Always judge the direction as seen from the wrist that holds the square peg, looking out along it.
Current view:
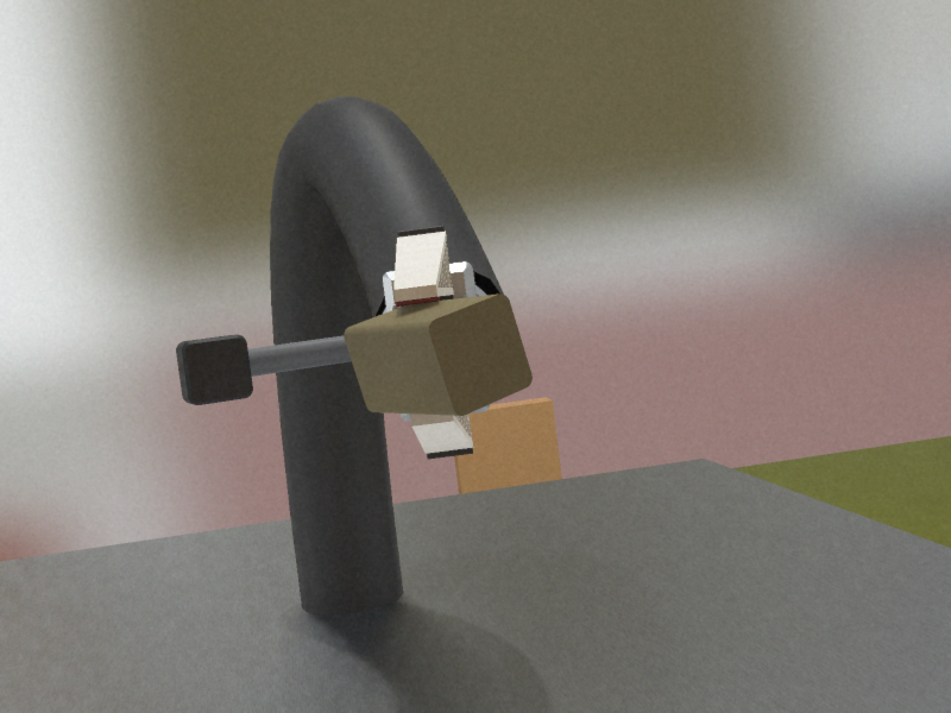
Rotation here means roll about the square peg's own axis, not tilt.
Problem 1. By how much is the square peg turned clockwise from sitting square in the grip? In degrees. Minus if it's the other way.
11.8
